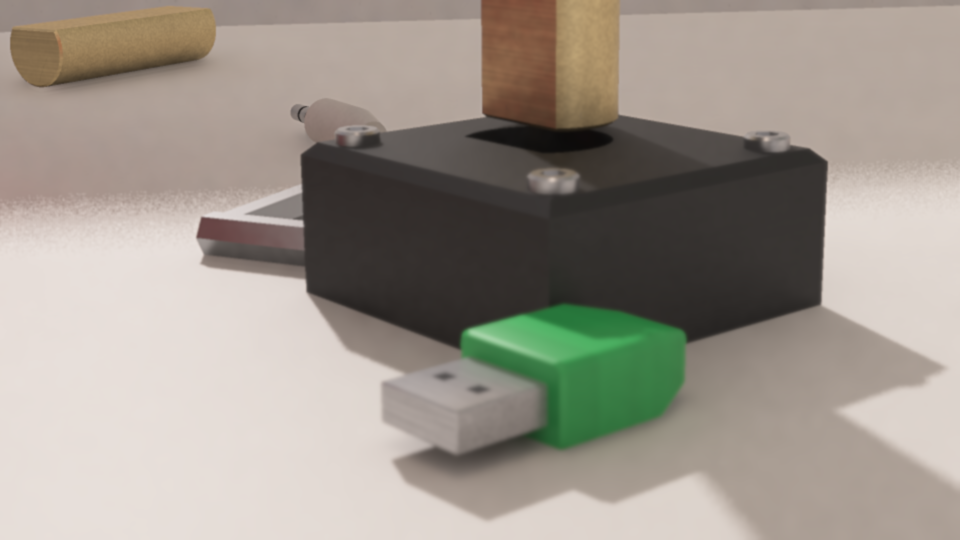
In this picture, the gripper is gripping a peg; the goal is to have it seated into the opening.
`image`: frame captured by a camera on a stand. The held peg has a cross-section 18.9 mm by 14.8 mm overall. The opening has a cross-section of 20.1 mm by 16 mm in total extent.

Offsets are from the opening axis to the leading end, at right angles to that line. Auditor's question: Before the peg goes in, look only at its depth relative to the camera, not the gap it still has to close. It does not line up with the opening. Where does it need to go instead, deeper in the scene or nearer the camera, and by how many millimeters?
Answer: Nearer the camera, 6.3 mm
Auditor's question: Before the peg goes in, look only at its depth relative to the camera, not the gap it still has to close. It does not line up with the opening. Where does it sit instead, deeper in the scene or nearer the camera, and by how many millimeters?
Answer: Deeper in the scene, 6.3 mm
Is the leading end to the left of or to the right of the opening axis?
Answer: right
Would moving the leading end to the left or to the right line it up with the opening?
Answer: left
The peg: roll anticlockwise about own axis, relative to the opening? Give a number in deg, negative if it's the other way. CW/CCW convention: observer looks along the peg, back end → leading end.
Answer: -1
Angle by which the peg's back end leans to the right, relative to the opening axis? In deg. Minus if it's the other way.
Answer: 0
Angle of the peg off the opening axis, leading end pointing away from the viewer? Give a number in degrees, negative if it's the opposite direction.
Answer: 0
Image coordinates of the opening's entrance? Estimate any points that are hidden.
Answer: [537, 139]
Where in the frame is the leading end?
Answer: [548, 120]
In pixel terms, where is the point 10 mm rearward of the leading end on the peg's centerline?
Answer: [548, 46]
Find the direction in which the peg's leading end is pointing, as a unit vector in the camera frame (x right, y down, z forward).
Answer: [0.01, 0.96, 0.26]
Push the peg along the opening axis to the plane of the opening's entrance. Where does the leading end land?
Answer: [548, 130]
